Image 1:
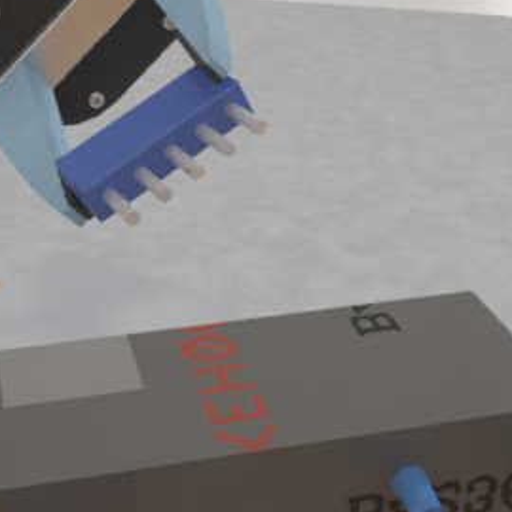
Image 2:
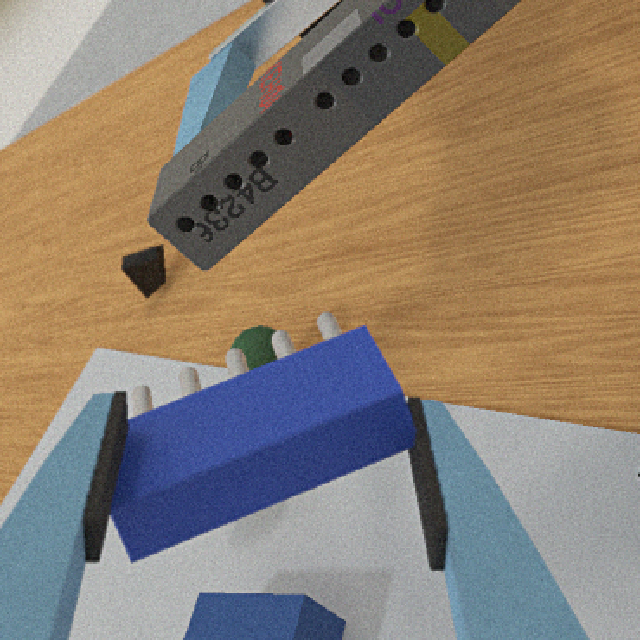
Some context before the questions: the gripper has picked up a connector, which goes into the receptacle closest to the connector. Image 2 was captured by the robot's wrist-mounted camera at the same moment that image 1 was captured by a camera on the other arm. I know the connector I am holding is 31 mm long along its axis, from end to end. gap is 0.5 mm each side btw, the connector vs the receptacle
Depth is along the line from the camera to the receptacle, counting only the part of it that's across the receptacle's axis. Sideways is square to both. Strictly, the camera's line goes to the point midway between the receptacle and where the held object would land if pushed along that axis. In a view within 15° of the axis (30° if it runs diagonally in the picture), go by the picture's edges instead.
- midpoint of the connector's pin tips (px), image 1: (197, 172)
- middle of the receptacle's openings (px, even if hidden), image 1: (329, 353)
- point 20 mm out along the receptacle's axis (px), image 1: (284, 280)
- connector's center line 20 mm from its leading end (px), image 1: (156, 140)
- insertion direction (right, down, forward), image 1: [0.20, 0.33, -0.92]
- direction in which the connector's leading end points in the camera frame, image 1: [0.41, 0.26, -0.87]
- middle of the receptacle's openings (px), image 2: (233, 182)
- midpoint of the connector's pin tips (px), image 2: (234, 357)
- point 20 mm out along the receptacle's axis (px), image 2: (229, 225)
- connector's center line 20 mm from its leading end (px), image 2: (254, 428)
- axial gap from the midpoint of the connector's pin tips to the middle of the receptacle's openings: 6.5 cm
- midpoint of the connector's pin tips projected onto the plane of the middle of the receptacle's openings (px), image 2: (247, 178)
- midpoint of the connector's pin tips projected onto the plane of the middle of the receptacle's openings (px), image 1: (309, 363)
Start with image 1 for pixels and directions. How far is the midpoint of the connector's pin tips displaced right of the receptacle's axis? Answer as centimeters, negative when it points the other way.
-0.3
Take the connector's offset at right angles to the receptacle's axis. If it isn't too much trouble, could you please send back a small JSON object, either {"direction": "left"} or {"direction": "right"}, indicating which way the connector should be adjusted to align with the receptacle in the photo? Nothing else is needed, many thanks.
{"direction": "right"}
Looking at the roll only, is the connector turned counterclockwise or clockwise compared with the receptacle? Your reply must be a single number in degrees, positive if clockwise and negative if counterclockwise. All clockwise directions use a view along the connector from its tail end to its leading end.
27
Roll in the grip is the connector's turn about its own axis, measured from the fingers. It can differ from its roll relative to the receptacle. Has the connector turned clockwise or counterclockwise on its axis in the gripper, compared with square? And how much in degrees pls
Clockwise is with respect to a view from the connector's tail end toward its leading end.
19° counterclockwise
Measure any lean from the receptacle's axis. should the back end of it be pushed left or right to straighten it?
right
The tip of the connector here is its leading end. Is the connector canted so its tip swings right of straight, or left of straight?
Right
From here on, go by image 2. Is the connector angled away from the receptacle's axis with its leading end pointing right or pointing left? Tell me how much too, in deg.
10° left
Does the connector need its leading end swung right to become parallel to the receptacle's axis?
yes
